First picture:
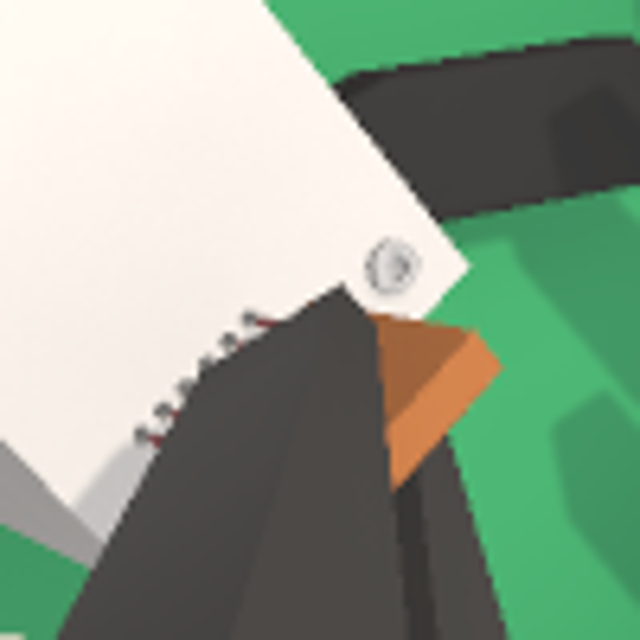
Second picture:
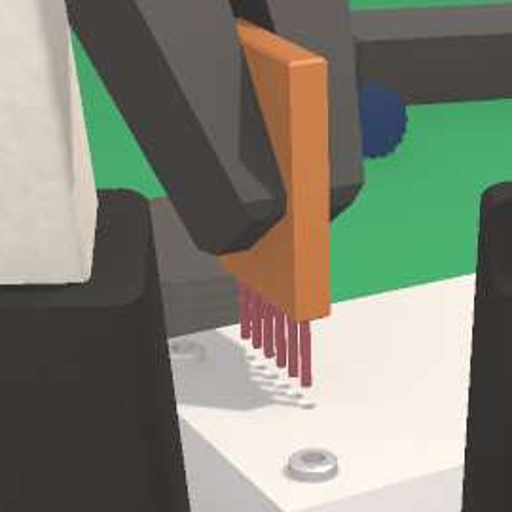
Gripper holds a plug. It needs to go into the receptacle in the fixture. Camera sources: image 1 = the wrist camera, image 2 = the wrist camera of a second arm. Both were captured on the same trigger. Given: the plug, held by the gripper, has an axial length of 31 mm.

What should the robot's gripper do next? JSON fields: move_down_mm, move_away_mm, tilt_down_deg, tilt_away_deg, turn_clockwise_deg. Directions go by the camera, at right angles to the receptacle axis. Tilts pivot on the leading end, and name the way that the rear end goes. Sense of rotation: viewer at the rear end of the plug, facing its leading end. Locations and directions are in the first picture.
{"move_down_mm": 0.0, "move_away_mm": 0.0, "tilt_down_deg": 0, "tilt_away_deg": 0, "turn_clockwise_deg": 0}
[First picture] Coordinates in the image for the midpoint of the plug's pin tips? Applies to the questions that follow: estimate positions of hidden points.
(208, 381)
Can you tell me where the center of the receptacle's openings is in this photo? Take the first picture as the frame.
(196, 377)
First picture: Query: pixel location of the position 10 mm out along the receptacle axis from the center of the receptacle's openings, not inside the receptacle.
(254, 393)
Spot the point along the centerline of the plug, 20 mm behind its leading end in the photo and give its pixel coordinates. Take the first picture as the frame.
(334, 415)
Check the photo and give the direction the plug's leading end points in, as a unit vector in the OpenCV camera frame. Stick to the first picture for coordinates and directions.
[-0.48, -0.15, 0.86]
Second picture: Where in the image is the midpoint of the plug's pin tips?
(275, 360)
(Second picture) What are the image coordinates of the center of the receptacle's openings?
(276, 380)
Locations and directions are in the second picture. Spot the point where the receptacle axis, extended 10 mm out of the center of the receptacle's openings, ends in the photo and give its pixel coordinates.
(272, 283)
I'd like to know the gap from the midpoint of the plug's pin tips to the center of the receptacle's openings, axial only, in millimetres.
2.1
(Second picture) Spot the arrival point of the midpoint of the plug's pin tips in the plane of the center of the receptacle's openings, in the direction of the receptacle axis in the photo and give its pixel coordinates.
(276, 380)
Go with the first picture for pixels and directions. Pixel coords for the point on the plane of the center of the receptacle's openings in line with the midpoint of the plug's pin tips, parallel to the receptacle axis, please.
(197, 377)
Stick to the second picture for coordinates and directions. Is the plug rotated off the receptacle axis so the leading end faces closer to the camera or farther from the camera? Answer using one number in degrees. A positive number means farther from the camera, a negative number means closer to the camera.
0
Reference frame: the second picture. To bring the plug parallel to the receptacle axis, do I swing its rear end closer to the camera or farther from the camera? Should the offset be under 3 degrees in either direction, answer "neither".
neither
